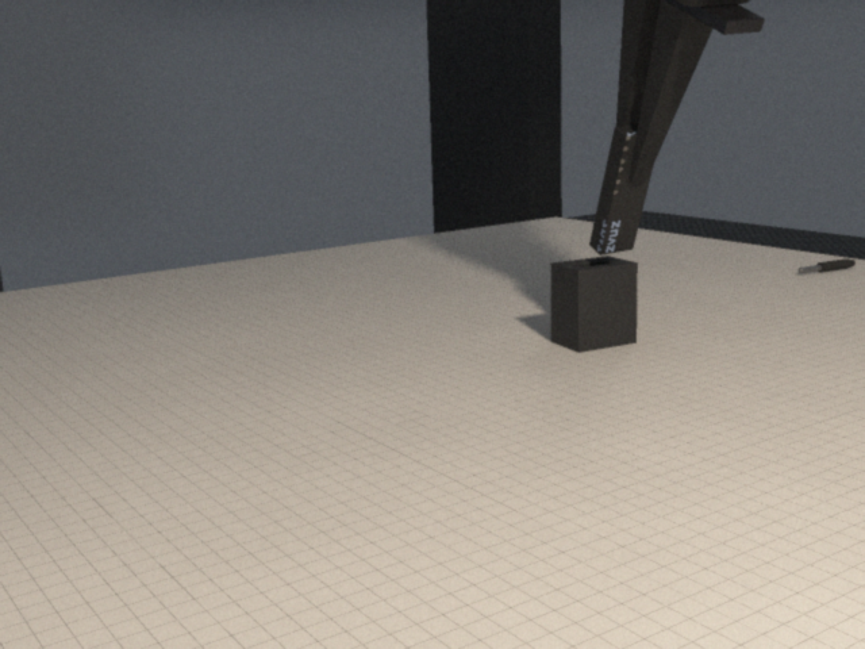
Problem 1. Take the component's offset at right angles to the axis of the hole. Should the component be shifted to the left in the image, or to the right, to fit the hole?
It should be shifted to the left.
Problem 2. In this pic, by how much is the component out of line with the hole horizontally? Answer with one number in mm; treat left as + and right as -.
-8.6 mm
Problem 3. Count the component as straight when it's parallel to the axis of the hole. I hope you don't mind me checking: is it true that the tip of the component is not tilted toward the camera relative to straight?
Yes
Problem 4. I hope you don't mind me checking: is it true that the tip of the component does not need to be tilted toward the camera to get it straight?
No
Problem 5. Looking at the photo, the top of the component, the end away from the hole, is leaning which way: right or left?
right
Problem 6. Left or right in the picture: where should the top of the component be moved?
Left
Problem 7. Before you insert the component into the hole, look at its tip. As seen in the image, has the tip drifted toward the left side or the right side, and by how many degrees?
The left side, 11 degrees
